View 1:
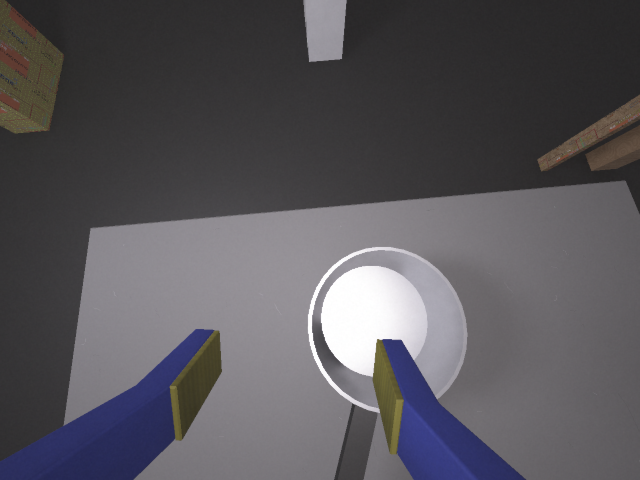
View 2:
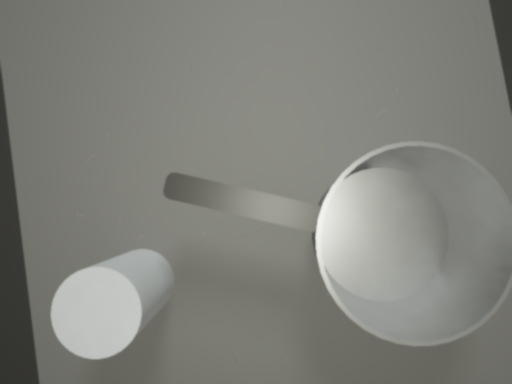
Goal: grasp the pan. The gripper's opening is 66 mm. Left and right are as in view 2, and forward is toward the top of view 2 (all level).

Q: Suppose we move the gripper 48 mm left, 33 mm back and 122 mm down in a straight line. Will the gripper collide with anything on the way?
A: No
